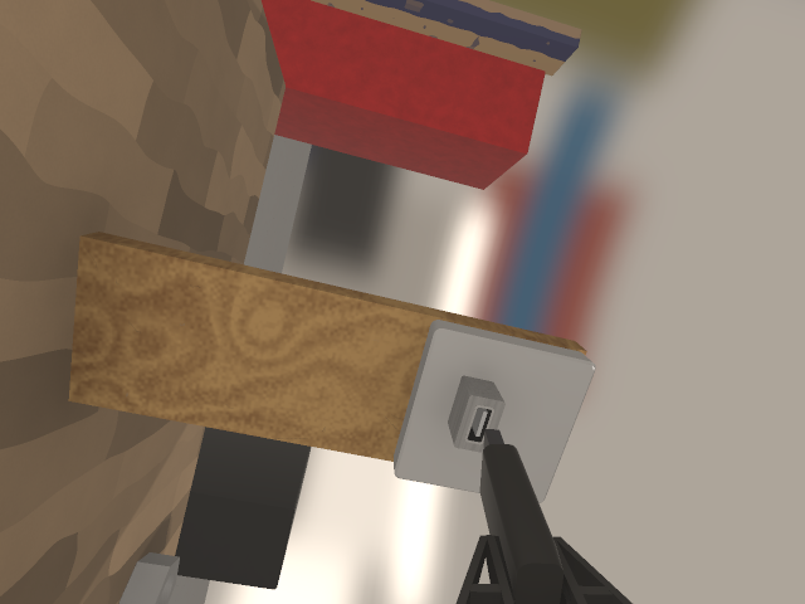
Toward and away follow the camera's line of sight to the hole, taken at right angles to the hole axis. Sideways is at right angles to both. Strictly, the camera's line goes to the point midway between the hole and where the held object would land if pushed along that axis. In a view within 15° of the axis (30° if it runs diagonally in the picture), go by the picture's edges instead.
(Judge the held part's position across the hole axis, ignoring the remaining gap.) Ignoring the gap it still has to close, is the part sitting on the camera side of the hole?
Yes
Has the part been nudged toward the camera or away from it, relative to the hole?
Toward it
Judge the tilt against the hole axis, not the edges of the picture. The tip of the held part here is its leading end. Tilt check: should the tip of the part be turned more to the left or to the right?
left
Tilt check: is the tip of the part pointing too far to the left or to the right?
right
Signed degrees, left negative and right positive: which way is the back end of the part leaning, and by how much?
-3°
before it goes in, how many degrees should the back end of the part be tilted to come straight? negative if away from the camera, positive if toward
-2°
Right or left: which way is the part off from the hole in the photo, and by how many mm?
Right, 0.7 mm
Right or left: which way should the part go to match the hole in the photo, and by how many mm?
Left, 0.7 mm
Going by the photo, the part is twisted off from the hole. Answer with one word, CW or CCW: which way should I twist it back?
CW
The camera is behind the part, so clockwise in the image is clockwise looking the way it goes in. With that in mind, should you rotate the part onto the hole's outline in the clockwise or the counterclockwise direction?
Rotate it in the clockwise direction.
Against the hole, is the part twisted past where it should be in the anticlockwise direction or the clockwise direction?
anticlockwise
